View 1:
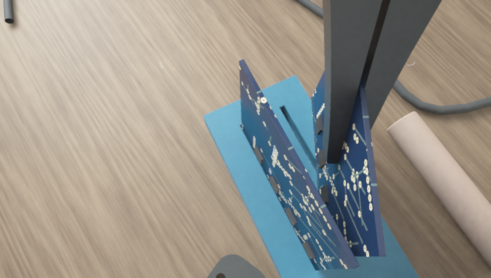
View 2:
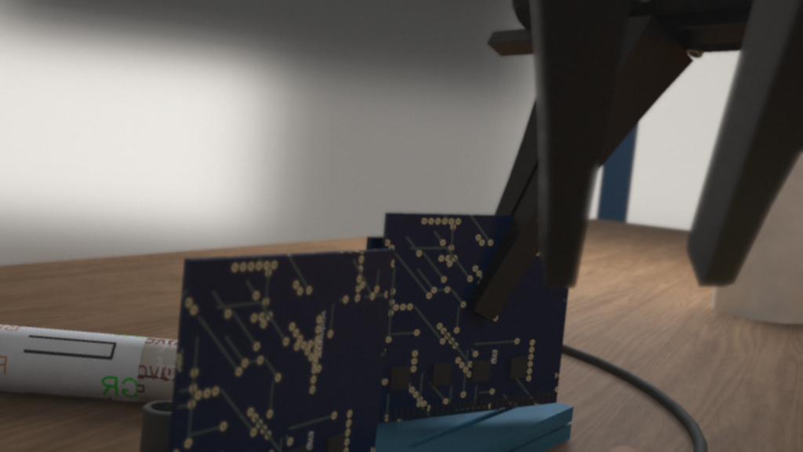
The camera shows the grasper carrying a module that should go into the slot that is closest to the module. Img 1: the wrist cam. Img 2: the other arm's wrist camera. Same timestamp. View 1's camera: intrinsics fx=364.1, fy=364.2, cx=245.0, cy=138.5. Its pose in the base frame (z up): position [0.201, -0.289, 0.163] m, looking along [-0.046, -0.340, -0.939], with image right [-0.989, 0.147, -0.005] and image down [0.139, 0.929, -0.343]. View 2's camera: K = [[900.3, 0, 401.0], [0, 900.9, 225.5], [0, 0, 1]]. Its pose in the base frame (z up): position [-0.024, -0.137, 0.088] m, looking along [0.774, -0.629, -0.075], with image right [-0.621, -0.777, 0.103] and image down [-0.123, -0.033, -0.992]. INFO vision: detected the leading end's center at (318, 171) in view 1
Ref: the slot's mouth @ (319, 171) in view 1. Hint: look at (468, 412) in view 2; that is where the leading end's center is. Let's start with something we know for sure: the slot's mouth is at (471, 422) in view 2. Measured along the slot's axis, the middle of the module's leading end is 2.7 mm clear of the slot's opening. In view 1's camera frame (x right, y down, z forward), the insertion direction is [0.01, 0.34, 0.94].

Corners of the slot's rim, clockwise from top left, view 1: (280, 108), (285, 106), (364, 243), (359, 246)
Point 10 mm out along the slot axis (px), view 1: (324, 165)
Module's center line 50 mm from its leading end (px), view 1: (355, 134)
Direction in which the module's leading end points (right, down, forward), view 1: [-0.02, 0.31, 0.95]
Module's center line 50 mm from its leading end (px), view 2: (483, 248)
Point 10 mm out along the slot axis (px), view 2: (474, 389)
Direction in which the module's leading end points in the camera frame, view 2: [-0.08, 0.99, 0.12]
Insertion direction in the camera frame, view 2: [-0.10, 0.99, 0.08]
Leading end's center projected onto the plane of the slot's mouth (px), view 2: (467, 421)
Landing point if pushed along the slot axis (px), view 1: (317, 173)
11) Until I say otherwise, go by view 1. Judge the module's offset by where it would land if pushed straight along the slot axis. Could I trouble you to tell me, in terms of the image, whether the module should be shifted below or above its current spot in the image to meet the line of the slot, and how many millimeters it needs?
Above, 0.8 mm
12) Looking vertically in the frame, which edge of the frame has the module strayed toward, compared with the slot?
The bottom edge
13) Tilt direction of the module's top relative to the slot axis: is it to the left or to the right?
Right
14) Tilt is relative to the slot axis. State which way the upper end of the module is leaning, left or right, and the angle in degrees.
Right, 1.7 degrees
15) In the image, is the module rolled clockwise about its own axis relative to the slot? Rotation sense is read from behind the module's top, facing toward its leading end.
Yes
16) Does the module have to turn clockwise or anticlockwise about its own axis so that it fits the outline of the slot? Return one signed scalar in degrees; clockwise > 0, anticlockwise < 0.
-25.4
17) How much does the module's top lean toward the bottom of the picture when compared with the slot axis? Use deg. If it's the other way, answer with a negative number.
2.2
